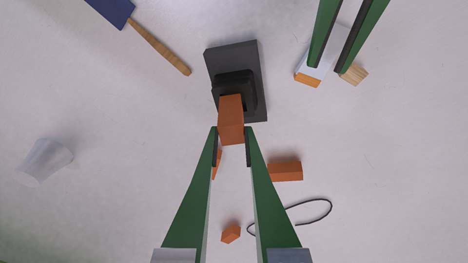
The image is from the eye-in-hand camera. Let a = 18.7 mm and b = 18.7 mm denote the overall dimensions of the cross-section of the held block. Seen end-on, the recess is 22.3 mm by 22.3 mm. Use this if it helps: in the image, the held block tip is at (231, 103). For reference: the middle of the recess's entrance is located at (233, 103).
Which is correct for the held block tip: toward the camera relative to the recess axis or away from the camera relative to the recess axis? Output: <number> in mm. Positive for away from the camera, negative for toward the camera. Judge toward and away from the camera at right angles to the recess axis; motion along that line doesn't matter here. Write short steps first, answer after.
Tip at (231, 103), recess at (233, 103)
Gap along the axis ≈ 3.2 mm
Pushed straight in, it lands at (232, 101)
Its miss has a component of 0.8 px toward the camera
Scale that way ≈ 0.91 px/mm
Offset = 0.8 / 0.91 = 0.9 mm
So: -0.9

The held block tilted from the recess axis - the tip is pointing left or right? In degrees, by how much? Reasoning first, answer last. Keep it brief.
Tip at (231, 103)
30 mm back along its center line: (231, 122)
If it were straight, that would be at (227, 123)
The difference has a component of 3.9 px right
At about 1.23 px/mm, that's 3.9 / 1.23 = 3.2 mm
Its tail end leans asin(3.2 / 30) = 6° that way, so its tip points left
So: Left, 6°

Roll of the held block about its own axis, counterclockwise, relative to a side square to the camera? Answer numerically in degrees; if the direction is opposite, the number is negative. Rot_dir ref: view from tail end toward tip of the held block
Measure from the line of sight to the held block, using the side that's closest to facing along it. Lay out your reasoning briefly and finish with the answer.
Across its tip, its midline runs from (222, 105) to (241, 102)
Square to the camera, that would run from (221, 103) to (241, 103)
So it's rolled about 10° counterclockwise
So: 10

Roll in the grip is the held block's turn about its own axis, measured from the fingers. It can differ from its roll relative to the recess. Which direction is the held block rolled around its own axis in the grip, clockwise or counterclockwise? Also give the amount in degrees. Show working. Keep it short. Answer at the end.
Across its tip, its midline runs from (222, 105) to (241, 102)
Square in the fingers, that would run from (221, 103) to (241, 103)
So it's rolled about 10° counterclockwise
So: Counterclockwise, 10°

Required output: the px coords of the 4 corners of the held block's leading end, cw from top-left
(220, 96), (239, 93), (242, 110), (224, 113)

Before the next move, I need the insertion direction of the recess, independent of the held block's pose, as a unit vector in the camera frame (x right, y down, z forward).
[0.11, -0.63, 0.77]

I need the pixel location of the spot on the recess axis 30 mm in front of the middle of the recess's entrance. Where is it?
(230, 122)

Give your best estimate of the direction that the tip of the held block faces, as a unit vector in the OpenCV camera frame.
[0.00, -0.62, 0.79]

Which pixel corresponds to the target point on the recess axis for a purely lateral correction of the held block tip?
(233, 104)
